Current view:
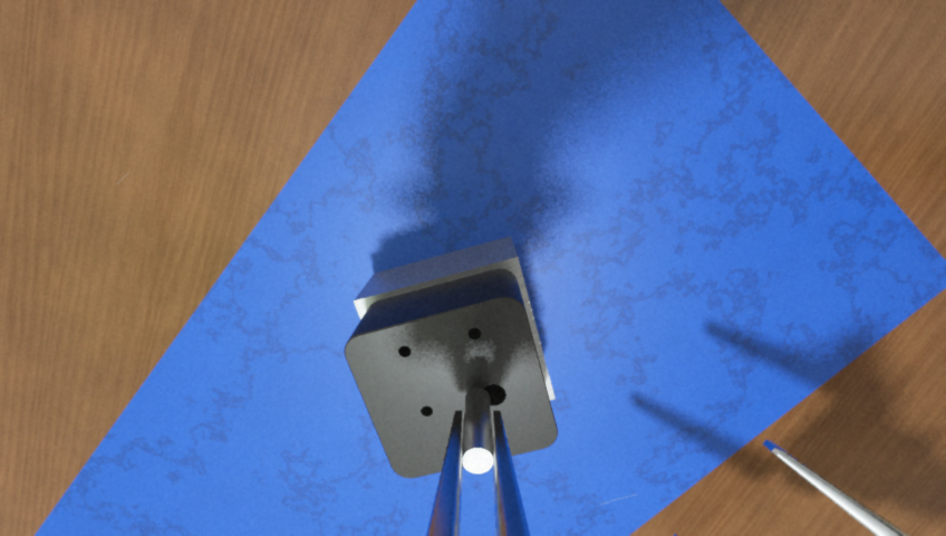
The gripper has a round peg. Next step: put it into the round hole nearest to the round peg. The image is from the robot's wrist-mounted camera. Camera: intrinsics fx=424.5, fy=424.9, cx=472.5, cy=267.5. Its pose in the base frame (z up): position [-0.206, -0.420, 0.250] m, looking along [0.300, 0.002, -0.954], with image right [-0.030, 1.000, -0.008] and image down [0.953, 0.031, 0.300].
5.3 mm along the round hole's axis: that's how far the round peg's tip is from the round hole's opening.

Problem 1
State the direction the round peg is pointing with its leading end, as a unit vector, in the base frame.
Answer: [0.00, 0.00, -1.00]

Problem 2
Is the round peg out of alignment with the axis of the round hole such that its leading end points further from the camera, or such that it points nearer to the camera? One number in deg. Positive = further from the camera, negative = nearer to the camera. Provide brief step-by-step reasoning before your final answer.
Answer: Leading end at (477, 399)
30 mm back along its center line: (477, 447)
If it were straight, that would be at (477, 447)
The difference has a component of 0.0 px further from the camera
At about 2.25 px/mm, that's 0.0 / 2.25 = 0.0 mm
Its rear end leans asin(0.0 / 30) = 0° that way
Final answer: 0

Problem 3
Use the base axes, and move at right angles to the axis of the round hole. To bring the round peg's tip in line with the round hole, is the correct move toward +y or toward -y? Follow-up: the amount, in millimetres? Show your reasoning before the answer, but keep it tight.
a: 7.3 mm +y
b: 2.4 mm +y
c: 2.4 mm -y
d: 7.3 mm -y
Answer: Move to the right ≈ 7.2 mm, along [-0.07, 1.00, 0.00]
Move further from the camera ≈ 1.9 mm, along [1.00, 0.07, 0.00]
y: 7.2 × 1.0 + 1.9 × 0.07 = 7.3 mm
Final answer: a

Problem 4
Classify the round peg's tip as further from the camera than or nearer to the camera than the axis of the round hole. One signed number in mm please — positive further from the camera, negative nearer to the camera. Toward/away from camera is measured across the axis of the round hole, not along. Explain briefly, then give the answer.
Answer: Leading end at (477, 399), round hole at (493, 395)
Gap along the axis ≈ 5.3 mm
Pushed straight in, it lands at (477, 392)
Its miss has a component of 3.6 px nearer to the camera
Scale that way ≈ 1.93 px/mm
Offset = 3.6 / 1.93 = 1.9 mm
Final answer: -1.9

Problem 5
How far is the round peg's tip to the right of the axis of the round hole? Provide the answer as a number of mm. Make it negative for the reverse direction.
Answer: -7.2

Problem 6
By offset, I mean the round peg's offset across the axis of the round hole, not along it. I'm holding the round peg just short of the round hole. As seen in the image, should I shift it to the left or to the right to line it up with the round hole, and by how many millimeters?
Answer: To the right, 7.2 mm

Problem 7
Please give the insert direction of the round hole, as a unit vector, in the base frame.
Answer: [0.00, 0.00, -1.00]
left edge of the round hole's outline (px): (481, 395)
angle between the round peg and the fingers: 0°
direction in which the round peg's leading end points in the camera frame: [0.01, -0.30, 0.95]
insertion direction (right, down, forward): [0.01, -0.30, 0.95]
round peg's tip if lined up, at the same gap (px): (494, 402)
